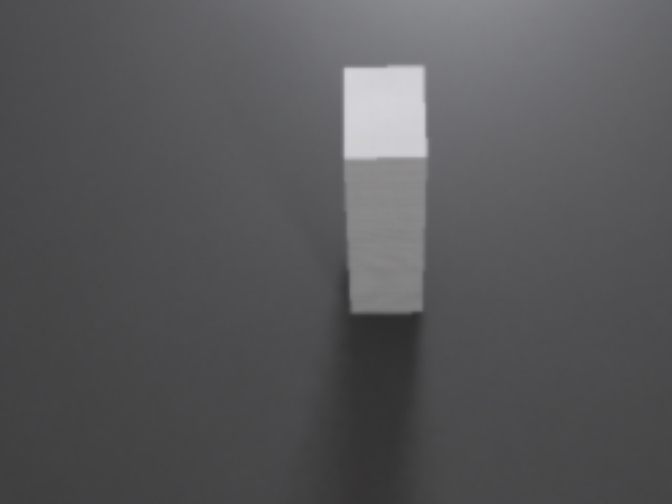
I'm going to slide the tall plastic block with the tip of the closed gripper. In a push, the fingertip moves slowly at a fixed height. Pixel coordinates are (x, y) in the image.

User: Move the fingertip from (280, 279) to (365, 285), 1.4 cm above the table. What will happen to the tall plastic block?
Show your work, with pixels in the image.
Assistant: In the image, it goes mostly right.
The center of mass is at (385, 196). Projected to the push's height, it's at (385, 249).
The push's line passes below the center of mass.
Pushing right, below the center of mass, turns it counterclockwise.
Answer: It slides, and turns counterclockwise by about 20° (seen from above).
